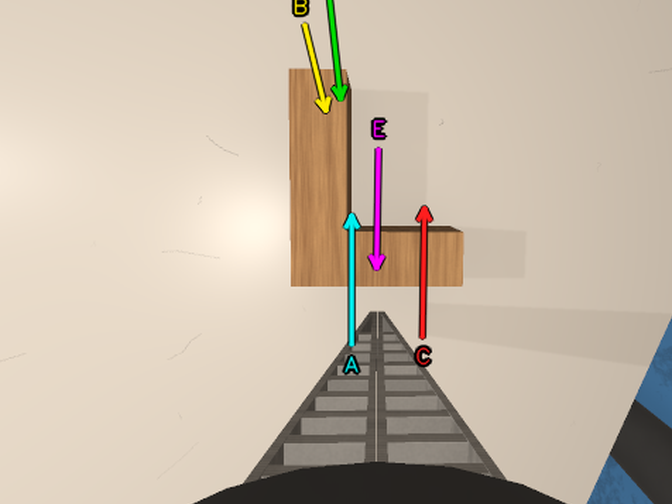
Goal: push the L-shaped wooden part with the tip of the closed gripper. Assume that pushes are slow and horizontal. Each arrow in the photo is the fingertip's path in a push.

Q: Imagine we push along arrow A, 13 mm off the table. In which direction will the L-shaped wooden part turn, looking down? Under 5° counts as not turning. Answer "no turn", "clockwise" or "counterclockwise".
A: no turn
